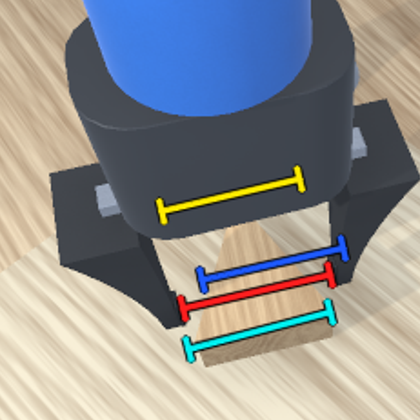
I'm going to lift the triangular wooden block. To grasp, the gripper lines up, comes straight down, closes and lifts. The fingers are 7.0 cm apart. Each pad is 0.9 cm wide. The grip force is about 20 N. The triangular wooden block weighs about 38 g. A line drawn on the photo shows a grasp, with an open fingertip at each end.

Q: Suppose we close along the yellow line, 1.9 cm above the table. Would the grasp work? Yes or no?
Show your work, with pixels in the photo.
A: Open fingertips: [161, 211] and [299, 178]
Way in: clear.
Between the pads: nothing. They close 0.6 cm to the side of it.
Answer: No
